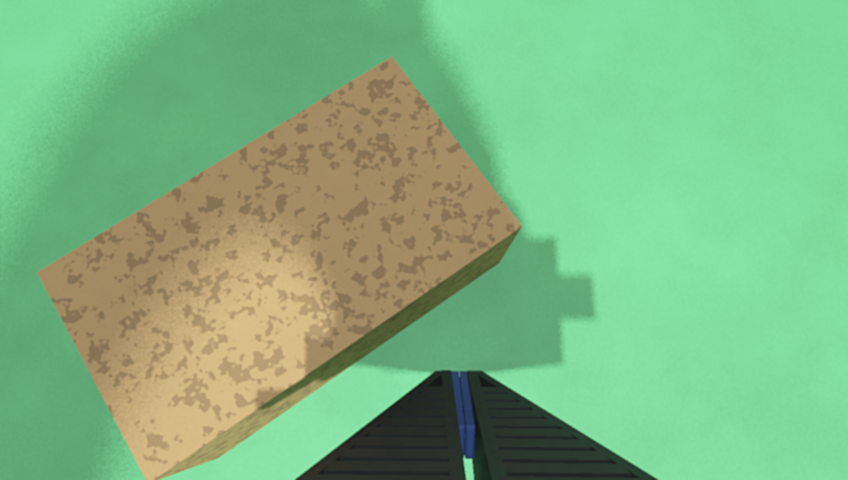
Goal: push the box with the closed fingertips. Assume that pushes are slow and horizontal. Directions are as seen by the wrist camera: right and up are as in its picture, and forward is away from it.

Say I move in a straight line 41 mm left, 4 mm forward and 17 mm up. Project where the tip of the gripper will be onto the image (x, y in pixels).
(323, 324)

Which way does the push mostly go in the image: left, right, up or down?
left

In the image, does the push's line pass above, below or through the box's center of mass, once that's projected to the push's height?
Below it

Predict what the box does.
It slides, and turns clockwise by about 15° (seen from above).
